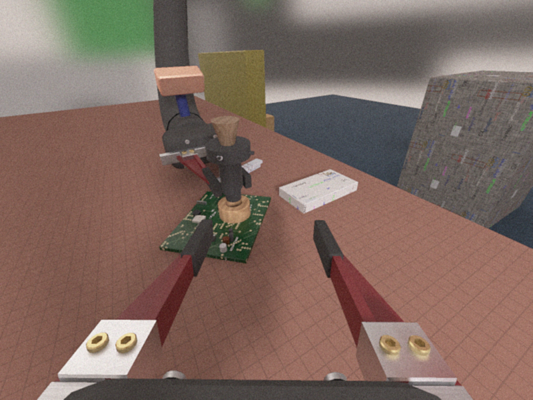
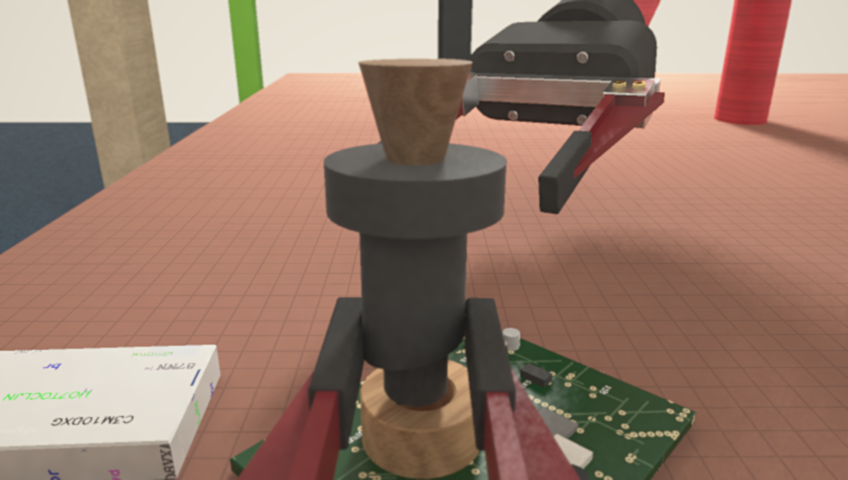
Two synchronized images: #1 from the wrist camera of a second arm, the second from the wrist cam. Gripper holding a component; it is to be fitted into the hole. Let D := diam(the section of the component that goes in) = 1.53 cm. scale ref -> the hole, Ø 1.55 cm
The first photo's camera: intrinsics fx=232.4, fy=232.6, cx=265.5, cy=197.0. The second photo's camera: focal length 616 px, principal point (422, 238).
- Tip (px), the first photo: (233, 198)
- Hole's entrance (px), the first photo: (233, 202)
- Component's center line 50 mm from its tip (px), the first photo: (228, 149)
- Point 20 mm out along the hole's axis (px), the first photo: (231, 184)
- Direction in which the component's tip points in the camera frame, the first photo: [0.01, 0.83, 0.56]
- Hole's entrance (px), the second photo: (422, 389)
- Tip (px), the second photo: (415, 388)
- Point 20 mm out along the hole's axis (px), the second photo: (422, 317)
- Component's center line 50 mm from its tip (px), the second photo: (415, 185)
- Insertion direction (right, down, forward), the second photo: [0.00, 0.93, 0.37]
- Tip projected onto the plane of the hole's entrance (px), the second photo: (415, 397)
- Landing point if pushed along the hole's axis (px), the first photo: (234, 200)

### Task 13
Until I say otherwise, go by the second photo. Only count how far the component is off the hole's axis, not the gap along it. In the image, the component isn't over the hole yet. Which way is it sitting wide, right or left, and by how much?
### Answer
Left, 2 mm

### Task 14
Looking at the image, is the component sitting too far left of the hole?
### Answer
Yes

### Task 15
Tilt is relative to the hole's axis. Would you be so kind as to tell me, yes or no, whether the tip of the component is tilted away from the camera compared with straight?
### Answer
No

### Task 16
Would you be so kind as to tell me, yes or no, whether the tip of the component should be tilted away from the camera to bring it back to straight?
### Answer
Yes

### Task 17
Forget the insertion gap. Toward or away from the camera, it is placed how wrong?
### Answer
Too much toward the camera

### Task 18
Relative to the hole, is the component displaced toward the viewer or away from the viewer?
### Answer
Toward the viewer
